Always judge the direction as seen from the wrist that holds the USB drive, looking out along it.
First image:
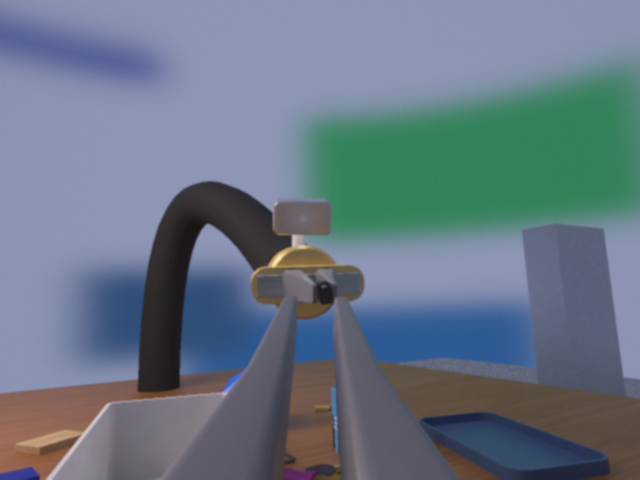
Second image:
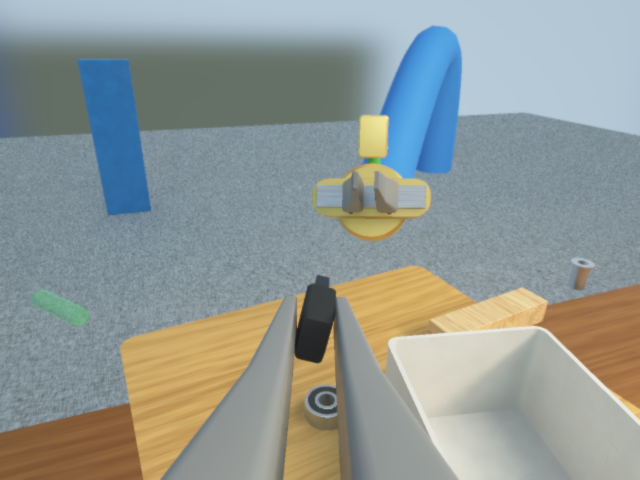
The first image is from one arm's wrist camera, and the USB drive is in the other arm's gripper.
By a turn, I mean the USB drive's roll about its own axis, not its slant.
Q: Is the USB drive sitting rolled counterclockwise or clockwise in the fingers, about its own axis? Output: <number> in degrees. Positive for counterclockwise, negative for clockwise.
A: -12
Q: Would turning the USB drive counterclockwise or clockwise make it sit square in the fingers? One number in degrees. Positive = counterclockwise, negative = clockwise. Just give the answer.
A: 12
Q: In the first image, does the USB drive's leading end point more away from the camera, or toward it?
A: toward
